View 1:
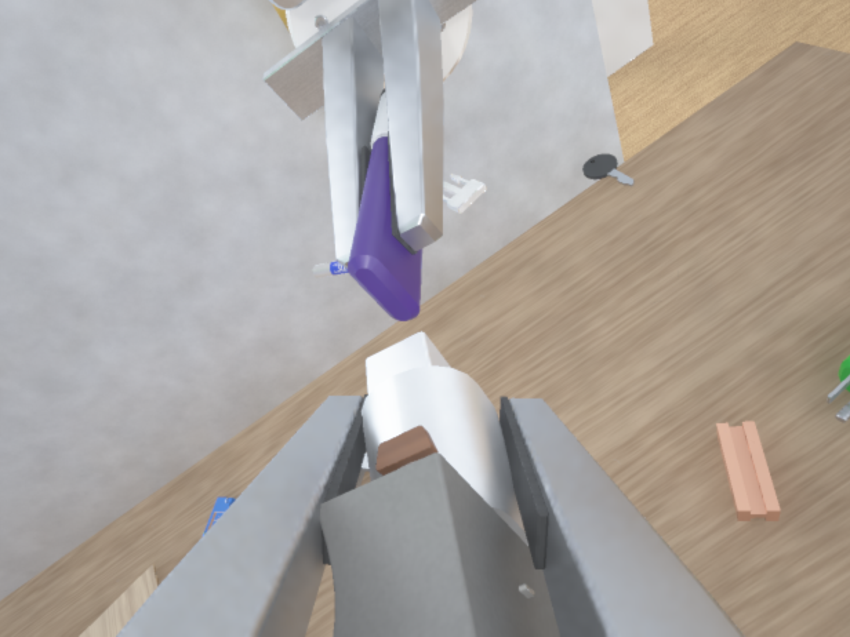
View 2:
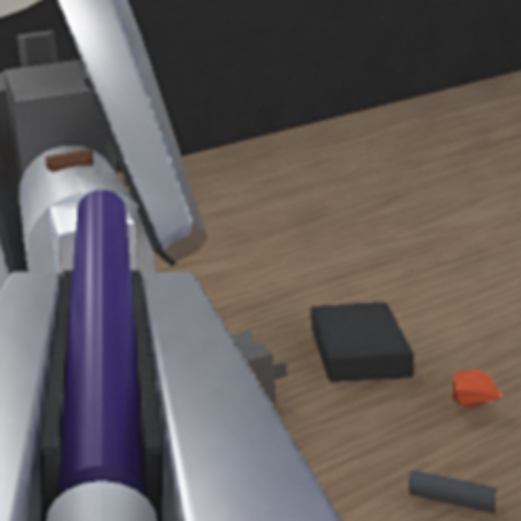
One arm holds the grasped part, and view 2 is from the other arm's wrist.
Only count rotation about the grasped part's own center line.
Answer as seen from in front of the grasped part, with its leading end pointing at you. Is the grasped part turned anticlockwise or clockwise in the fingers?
clockwise
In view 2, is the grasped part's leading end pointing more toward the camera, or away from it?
toward
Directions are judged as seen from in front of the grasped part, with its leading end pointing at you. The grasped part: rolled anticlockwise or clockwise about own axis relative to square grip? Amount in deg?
28° clockwise
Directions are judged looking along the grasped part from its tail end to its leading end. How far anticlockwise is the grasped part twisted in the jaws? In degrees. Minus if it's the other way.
28
